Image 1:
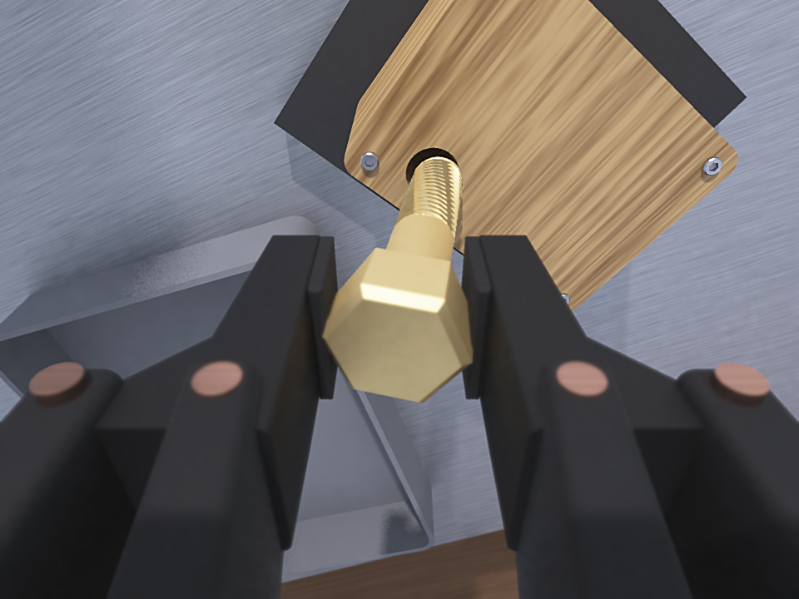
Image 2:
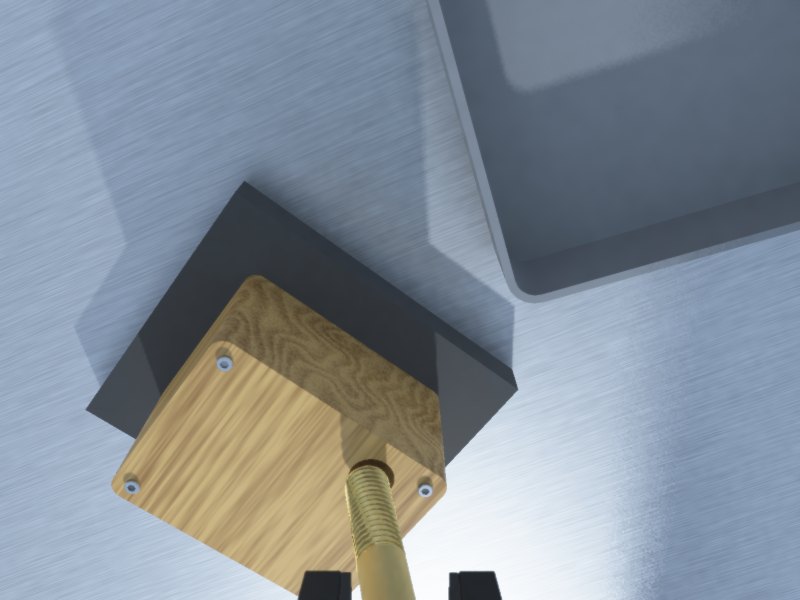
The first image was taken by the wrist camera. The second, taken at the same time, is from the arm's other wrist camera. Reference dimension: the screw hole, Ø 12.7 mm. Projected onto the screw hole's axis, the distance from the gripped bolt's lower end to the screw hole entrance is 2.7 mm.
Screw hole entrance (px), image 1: x=432, y=174
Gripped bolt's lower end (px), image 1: x=438, y=180
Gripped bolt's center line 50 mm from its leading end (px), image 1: x=406, y=299
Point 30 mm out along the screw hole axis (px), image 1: x=440, y=231
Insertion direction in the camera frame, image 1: [0.00, -0.56, 0.83]
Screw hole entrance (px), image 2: x=371, y=478
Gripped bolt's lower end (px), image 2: x=366, y=482
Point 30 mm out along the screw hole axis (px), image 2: x=366, y=556
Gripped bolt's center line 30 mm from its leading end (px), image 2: x=381, y=561
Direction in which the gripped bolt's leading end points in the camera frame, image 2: [-0.16, -0.38, 0.91]
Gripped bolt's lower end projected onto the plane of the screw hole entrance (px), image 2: x=366, y=476
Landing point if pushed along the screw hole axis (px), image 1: x=437, y=176

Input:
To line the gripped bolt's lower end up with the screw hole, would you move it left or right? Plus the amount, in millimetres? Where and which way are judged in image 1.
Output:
Left, 1.1 mm

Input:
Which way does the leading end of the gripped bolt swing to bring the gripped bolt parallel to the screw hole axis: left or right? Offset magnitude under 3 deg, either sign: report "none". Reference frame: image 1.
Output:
Left

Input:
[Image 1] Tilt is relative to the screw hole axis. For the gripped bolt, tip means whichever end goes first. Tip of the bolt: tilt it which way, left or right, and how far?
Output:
9° to the left

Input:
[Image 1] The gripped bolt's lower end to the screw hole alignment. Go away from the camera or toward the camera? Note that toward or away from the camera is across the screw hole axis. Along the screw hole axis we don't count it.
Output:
Toward

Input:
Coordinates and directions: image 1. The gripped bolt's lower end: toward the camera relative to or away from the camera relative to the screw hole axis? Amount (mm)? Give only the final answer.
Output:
Away, 0.8 mm
